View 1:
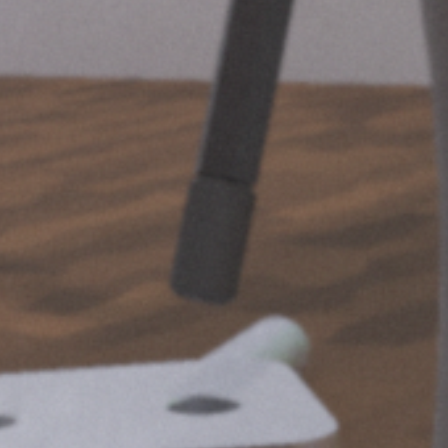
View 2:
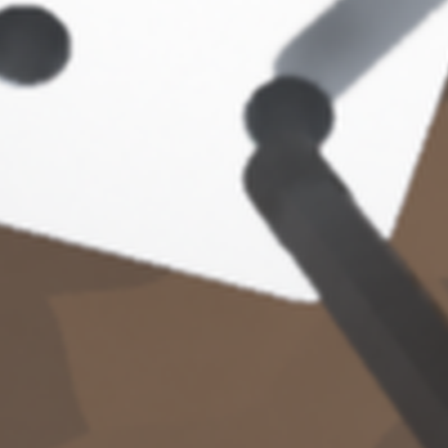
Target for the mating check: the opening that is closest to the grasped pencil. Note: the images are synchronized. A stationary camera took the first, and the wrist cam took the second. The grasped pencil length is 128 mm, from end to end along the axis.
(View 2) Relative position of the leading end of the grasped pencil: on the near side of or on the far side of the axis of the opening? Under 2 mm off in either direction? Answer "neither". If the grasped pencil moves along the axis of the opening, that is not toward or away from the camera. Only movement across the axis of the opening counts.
neither
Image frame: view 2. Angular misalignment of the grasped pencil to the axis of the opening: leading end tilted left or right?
left
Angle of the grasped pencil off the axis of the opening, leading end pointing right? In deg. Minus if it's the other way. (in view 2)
-17
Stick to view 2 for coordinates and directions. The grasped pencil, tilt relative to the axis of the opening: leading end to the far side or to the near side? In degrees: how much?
far side, 11°
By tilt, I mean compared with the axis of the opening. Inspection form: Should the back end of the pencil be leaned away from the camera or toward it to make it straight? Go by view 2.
The back end should be leaned 11° away from the camera.
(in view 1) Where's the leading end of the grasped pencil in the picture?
(200, 301)
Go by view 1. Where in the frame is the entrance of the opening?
(203, 404)
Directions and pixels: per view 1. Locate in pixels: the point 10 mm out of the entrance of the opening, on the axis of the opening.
(199, 309)
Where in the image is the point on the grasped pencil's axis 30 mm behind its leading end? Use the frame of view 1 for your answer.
(257, 19)
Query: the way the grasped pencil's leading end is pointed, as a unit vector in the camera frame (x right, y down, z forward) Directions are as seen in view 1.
[-0.21, 0.97, -0.11]
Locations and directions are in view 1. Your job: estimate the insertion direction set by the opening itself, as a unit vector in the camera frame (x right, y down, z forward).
[0.06, 0.99, 0.13]
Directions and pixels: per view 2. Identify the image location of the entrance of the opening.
(288, 117)
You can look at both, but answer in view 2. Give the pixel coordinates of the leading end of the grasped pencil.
(280, 170)
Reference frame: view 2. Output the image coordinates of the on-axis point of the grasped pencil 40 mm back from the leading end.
(410, 345)
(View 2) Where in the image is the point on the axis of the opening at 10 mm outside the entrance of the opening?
(276, 170)
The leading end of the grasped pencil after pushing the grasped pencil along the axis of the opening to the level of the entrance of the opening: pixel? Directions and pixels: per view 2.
(293, 112)
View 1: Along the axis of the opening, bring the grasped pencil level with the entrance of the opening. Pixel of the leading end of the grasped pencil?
(205, 402)
